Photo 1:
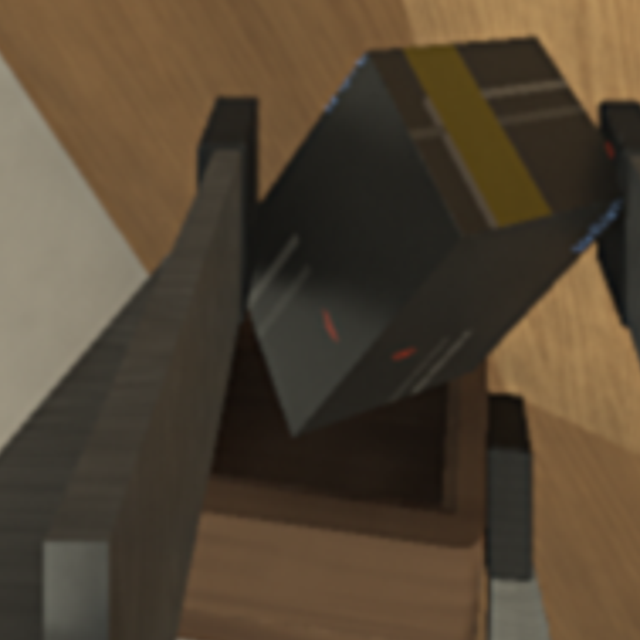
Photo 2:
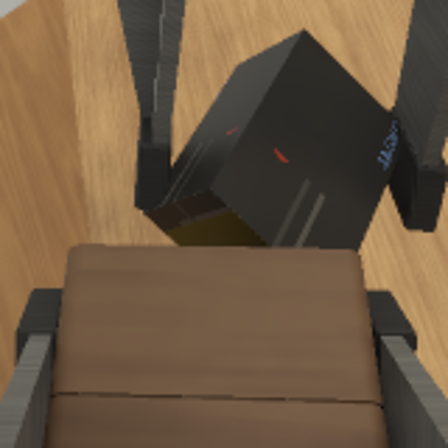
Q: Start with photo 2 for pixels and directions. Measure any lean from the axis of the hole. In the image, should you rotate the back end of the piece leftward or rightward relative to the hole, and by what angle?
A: Leftward, 27°
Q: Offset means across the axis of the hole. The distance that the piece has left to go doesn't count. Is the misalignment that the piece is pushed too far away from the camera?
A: Yes
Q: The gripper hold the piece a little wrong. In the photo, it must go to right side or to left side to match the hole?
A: Left side
